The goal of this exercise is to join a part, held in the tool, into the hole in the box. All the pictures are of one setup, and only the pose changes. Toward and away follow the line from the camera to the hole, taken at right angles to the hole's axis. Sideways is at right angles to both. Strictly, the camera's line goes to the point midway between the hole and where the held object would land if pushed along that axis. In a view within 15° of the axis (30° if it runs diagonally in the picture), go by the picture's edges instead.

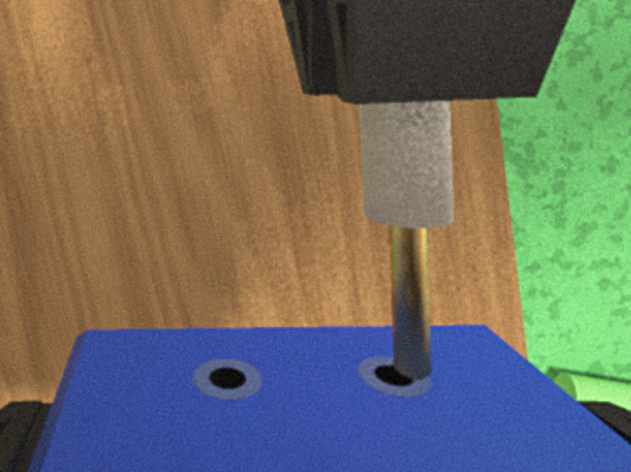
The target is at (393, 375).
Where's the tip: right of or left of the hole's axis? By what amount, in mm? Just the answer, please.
right, 2.0 mm
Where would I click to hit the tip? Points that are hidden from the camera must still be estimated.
(412, 372)
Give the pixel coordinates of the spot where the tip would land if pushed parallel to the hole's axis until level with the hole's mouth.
(412, 377)
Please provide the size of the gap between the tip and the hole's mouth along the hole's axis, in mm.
0.6 mm

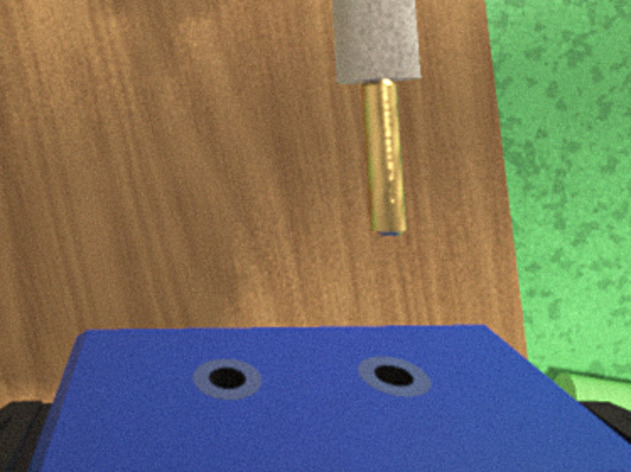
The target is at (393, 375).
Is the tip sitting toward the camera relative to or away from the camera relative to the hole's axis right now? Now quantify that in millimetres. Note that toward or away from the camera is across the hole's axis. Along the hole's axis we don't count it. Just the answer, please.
away, 1.3 mm
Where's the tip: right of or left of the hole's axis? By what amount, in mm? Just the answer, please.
left, 0.6 mm
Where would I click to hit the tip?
(388, 233)
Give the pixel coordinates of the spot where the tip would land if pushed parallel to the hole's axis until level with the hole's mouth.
(387, 368)
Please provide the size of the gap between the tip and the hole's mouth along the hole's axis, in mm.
15.9 mm

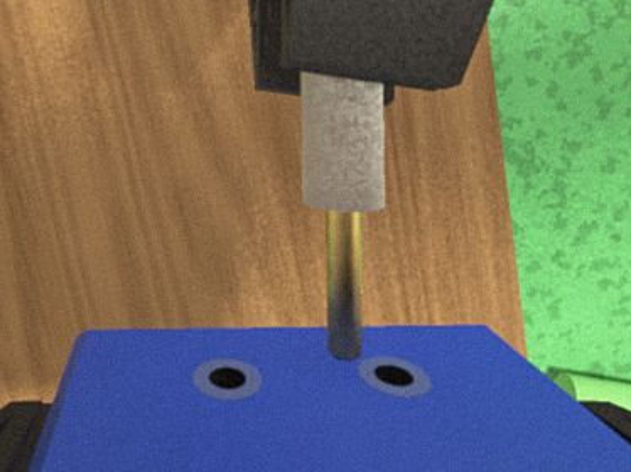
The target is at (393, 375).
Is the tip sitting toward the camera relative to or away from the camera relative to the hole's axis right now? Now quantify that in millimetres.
away, 0.4 mm
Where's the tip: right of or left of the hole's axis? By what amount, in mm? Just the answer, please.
left, 5.4 mm
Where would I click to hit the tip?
(344, 355)
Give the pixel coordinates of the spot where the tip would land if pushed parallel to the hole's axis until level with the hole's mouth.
(344, 364)
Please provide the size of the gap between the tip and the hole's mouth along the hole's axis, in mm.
1.1 mm

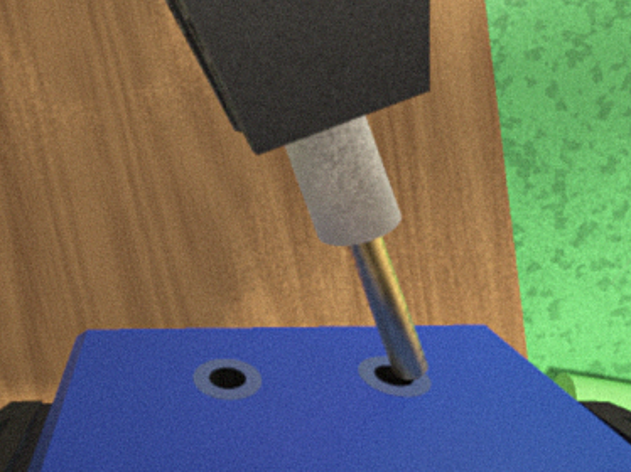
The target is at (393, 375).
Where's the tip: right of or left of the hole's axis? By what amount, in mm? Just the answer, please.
right, 1.9 mm
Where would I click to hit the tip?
(411, 371)
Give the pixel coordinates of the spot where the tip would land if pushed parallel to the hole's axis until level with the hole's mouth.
(411, 377)
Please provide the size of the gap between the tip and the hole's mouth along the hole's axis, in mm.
0.6 mm

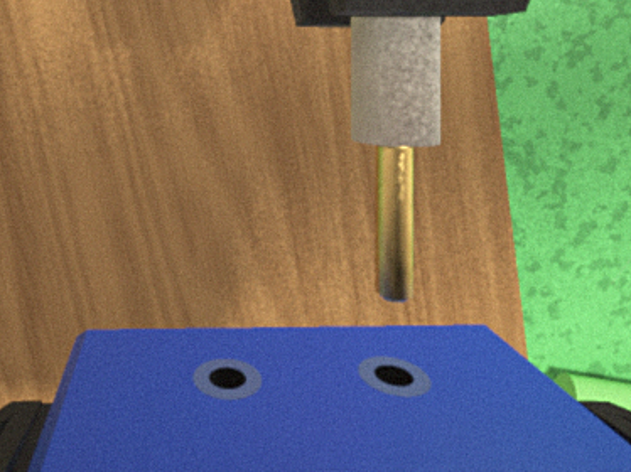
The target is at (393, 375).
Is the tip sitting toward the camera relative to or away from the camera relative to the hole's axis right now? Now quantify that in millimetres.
0.0 mm
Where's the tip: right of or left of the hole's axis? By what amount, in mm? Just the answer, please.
0.0 mm
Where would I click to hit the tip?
(393, 297)
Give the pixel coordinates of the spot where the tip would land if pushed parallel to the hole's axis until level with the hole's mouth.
(393, 375)
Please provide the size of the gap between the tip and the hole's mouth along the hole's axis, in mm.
9.0 mm

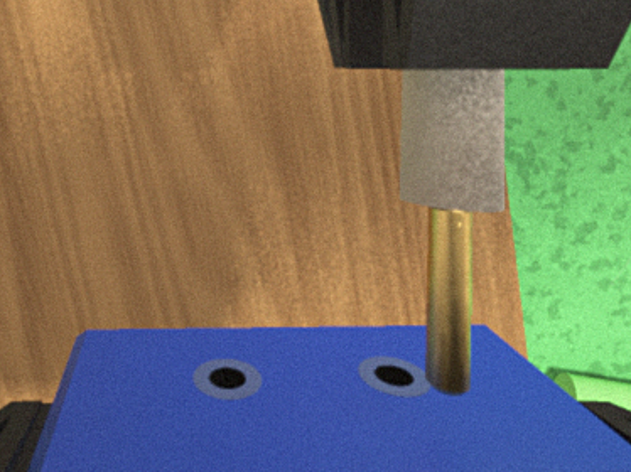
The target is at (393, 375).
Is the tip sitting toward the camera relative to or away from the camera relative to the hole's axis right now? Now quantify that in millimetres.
toward, 6.8 mm
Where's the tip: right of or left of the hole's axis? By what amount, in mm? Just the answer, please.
right, 5.2 mm
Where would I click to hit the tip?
(447, 388)
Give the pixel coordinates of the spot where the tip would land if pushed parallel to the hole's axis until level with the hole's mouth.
(447, 425)
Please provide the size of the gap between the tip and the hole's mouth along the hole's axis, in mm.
3.7 mm

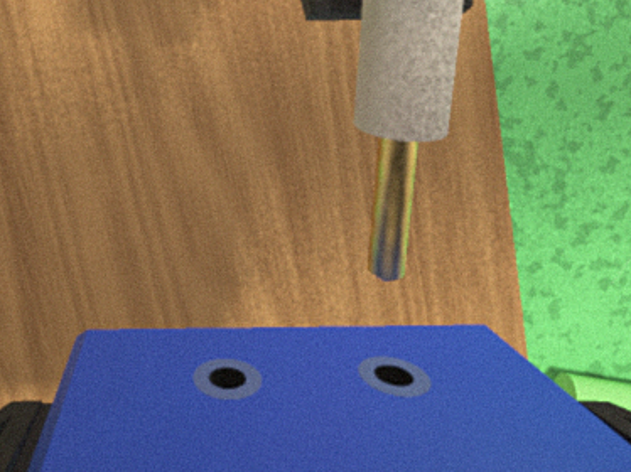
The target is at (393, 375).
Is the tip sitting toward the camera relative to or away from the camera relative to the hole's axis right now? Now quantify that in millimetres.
away, 0.3 mm
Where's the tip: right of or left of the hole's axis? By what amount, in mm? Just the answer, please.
left, 1.0 mm
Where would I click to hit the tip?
(385, 274)
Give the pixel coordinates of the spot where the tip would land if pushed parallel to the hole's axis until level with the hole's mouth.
(384, 372)
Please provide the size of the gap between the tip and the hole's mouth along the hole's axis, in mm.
11.4 mm

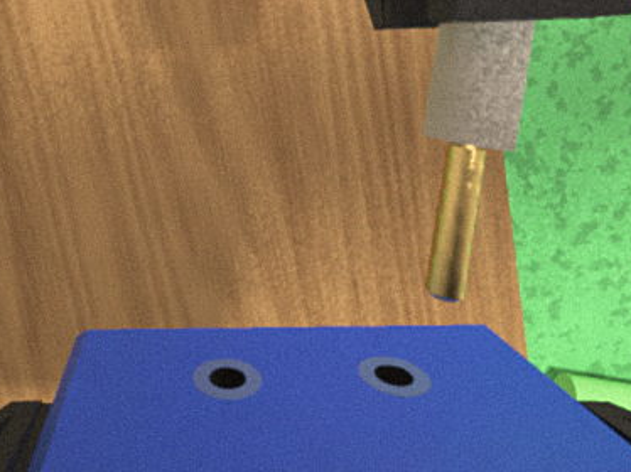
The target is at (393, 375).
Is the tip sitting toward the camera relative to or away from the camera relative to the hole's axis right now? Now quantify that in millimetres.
away, 2.4 mm
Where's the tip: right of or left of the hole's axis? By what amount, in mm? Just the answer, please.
right, 5.1 mm
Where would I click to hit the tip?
(442, 296)
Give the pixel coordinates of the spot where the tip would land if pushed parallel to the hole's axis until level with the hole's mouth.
(442, 375)
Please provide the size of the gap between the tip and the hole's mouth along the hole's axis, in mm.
9.0 mm
